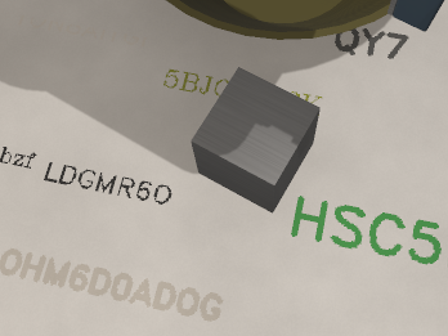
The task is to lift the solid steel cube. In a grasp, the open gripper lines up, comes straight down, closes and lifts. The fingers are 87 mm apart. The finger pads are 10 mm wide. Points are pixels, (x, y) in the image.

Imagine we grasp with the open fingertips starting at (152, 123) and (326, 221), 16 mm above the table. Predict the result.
It's held firmly, and lifts cleanly.
